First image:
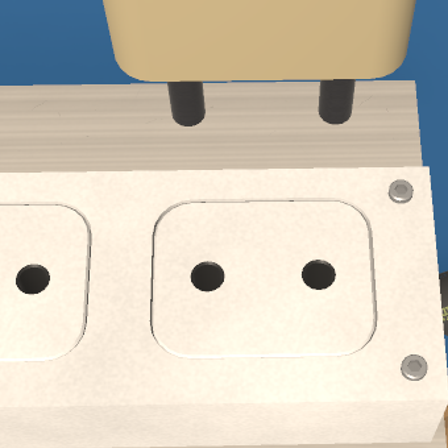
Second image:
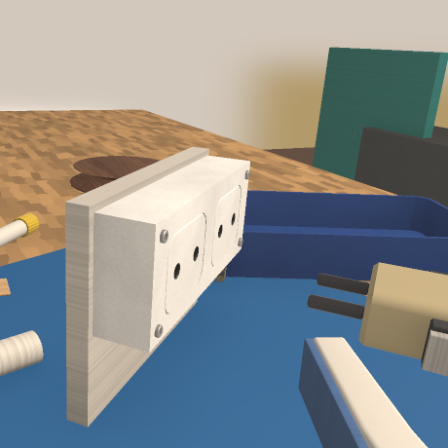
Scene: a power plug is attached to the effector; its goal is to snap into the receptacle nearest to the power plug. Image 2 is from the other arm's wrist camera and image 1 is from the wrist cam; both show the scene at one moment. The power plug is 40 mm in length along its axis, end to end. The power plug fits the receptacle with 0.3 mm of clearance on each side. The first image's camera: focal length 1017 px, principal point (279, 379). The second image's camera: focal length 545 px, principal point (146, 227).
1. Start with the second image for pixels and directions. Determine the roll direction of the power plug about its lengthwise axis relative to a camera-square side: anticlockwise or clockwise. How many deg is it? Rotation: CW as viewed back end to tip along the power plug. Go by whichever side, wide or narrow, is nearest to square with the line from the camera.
23.8 deg anticlockwise
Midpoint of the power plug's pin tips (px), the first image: (261, 114)
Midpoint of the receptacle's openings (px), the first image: (263, 275)
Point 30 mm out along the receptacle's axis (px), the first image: (261, 177)
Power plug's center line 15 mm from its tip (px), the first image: (260, 34)
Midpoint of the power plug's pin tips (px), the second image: (313, 289)
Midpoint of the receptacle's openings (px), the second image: (186, 262)
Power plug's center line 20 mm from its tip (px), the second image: (377, 303)
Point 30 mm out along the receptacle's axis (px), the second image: (268, 279)
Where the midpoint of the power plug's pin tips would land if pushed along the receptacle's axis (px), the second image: (186, 262)
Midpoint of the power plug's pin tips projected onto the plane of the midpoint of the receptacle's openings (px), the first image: (264, 276)
